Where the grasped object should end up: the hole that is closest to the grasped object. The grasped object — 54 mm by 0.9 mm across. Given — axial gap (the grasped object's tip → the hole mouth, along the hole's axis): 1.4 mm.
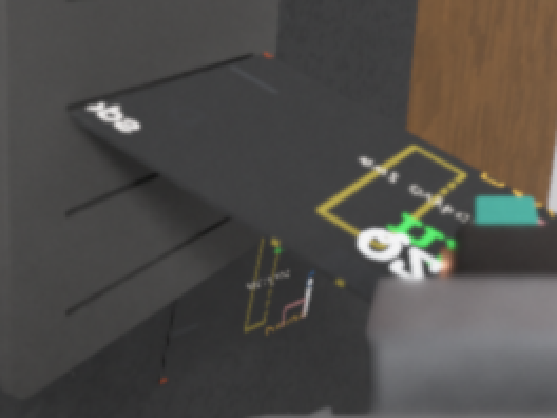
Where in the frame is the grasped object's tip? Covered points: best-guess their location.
(181, 79)
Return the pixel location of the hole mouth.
(175, 77)
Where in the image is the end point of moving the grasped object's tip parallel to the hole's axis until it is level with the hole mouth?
(175, 78)
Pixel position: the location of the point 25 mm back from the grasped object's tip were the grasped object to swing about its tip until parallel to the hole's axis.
(296, 103)
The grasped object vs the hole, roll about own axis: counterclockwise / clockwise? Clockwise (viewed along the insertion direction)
Counterclockwise
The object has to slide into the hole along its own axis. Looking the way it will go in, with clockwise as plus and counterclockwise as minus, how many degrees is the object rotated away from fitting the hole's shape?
-2°
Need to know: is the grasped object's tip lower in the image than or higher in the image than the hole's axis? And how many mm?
0 mm
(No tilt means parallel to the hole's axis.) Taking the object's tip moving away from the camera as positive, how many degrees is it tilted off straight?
-3°
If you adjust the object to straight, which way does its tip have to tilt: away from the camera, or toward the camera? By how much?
Away from the camera, 3 degrees
